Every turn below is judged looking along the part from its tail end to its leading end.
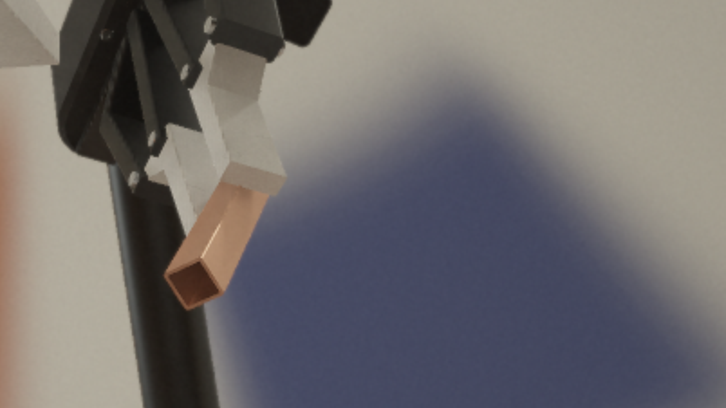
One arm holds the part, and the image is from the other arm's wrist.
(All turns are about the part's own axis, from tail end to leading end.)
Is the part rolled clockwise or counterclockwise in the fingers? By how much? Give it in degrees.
counterclockwise, 31°
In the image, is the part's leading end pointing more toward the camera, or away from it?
toward
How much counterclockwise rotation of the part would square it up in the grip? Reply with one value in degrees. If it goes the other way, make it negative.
-31
